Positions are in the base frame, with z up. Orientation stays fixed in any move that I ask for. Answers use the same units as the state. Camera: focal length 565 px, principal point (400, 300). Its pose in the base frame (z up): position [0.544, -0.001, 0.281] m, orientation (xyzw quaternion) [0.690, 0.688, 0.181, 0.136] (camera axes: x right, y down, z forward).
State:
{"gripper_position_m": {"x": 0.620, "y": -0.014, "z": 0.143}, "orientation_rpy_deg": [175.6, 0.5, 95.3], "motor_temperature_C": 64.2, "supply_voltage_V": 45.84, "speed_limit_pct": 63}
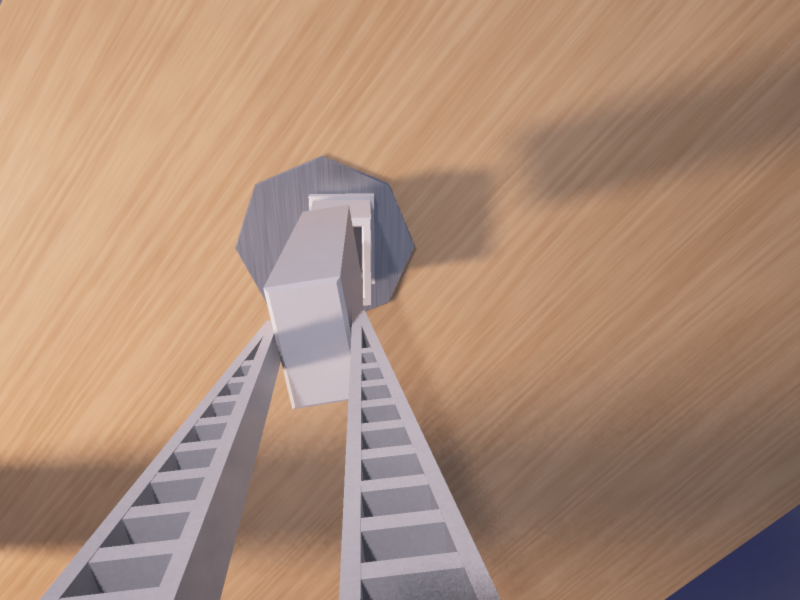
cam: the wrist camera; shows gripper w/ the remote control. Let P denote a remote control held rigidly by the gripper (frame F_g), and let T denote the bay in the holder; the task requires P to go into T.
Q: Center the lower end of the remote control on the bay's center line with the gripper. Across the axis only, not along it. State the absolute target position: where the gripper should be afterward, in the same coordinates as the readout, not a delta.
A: {"x": 0.635, "y": -0.012, "z": 0.143}
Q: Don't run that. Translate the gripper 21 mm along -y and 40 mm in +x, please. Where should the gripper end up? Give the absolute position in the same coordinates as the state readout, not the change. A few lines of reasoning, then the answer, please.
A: Now at {"x": 0.620, "y": -0.014, "z": 0.143}
Move by {"x": 0.040, "y": -0.021, "z": 0.000}
x: 0.620 + 0.040 = 0.660
y: -0.014 - 0.021 = -0.035
z: 0.143 + 0.000 = 0.143
So: {"x": 0.660, "y": -0.035, "z": 0.143}
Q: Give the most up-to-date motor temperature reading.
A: 64.2 C
